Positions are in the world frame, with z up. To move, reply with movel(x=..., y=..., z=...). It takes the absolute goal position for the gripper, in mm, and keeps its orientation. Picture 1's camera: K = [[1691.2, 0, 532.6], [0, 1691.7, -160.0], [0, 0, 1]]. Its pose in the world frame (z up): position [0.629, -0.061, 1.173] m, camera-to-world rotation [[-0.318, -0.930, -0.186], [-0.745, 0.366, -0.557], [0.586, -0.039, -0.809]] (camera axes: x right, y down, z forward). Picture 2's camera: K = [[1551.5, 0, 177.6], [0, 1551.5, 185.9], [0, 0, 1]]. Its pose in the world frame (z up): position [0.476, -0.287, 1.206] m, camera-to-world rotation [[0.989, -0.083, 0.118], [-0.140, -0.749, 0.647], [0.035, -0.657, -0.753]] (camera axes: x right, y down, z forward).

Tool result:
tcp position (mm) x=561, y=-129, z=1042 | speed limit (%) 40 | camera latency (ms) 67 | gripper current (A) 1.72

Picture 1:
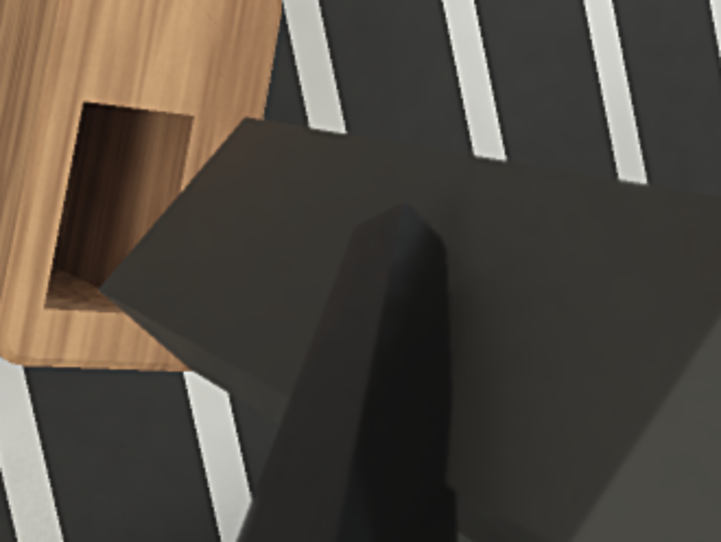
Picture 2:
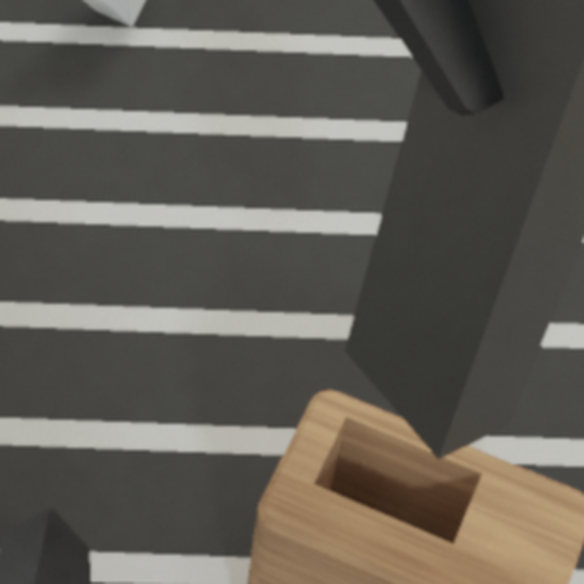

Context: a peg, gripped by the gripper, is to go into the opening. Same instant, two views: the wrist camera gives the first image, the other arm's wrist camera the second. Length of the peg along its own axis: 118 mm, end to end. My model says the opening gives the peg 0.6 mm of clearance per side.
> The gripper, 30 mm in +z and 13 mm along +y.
movel(x=561, y=-116, z=1072)

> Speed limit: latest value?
40%
